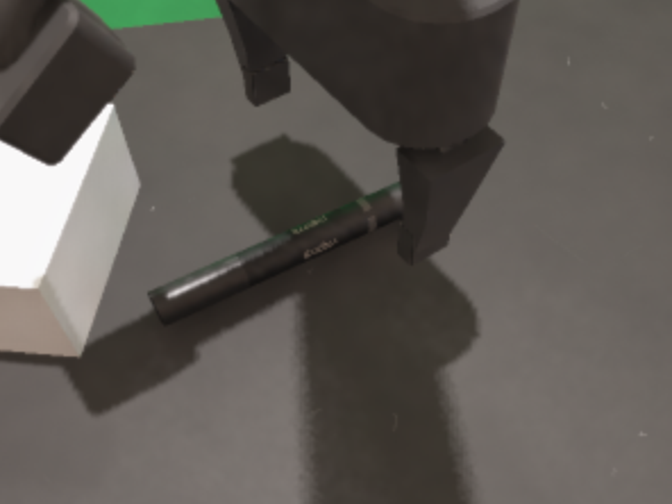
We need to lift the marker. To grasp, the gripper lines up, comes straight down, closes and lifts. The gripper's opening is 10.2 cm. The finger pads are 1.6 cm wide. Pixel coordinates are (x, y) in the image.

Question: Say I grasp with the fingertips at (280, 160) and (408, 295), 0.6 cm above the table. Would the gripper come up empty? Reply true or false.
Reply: false
